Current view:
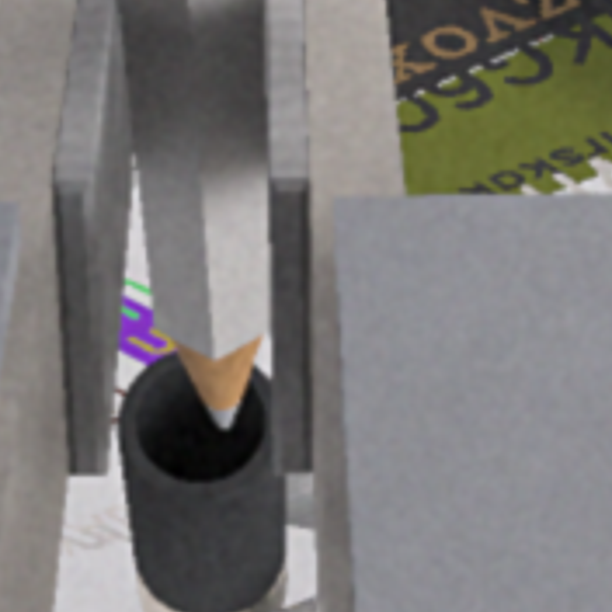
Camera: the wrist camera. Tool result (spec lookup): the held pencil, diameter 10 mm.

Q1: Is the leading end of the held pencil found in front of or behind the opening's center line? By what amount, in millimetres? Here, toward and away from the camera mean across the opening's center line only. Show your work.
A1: Leading end at [223, 421], opening at [200, 421]
Gap along the axis ≈ 4.3 mm
Pushed straight in, it lands at [225, 446]
Its miss has a component of 26.1 px toward the viewer
Scale that way ≈ 11.77 px/mm
Offset = 26.1 / 11.77 = 2.2 mm
Answer: 2.2 mm in front
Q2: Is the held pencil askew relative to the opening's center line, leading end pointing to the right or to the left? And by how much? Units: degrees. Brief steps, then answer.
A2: Leading end at [223, 421]
50 mm back along its center line: [197, 54]
If it were straight, that would be at [202, 60]
The difference has a component of 4.7 px to the left
At about 16.12 px/mm, that's 4.7 / 16.12 = 0.3 mm
Its back end leans asin(0.3 / 50) = 0° that way
Answer: 0°
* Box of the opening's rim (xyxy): [135, 362, 265, 483]
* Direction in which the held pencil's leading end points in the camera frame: [0.03, 0.66, 0.75]
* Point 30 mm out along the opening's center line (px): [186, 230]
